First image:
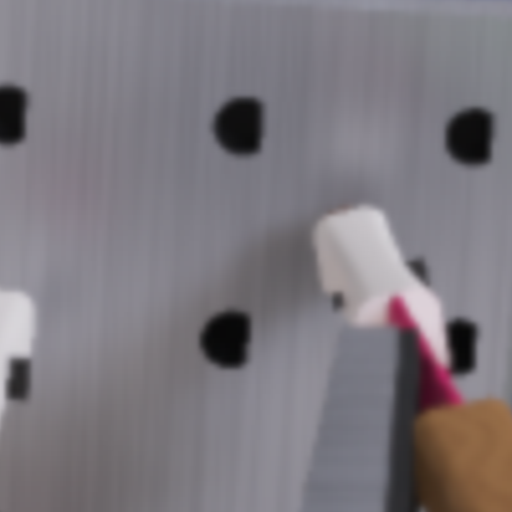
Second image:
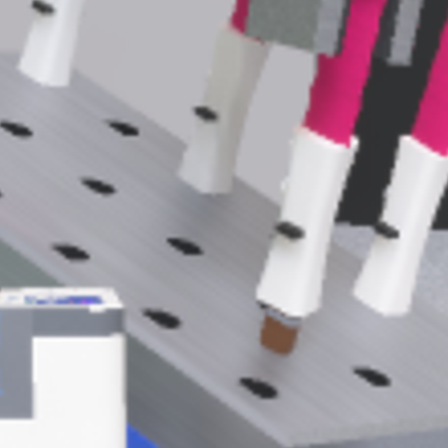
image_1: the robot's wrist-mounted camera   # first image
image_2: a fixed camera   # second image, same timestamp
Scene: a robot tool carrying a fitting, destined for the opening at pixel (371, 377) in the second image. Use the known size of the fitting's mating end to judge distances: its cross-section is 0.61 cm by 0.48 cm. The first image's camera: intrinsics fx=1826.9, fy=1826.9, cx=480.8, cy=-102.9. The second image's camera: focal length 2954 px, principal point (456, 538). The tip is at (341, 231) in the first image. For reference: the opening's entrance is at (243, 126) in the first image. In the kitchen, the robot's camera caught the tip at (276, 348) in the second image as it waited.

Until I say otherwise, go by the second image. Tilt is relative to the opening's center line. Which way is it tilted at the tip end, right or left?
right
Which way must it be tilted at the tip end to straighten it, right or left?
left
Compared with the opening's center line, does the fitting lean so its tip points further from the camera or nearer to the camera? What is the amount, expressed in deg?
further, 6 deg
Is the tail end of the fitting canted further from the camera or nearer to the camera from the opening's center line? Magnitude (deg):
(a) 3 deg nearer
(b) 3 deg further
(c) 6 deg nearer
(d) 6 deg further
c
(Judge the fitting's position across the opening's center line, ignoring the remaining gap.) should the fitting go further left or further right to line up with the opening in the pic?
further right
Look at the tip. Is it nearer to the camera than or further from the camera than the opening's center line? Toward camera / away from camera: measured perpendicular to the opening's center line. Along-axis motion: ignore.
nearer
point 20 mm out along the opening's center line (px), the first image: (239, 172)
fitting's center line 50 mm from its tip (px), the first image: (425, 384)
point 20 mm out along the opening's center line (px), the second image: (405, 267)
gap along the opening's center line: 0 mm
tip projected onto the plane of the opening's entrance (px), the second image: (275, 350)
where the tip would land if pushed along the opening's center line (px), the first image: (341, 230)
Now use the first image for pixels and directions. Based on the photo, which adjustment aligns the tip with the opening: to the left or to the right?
left
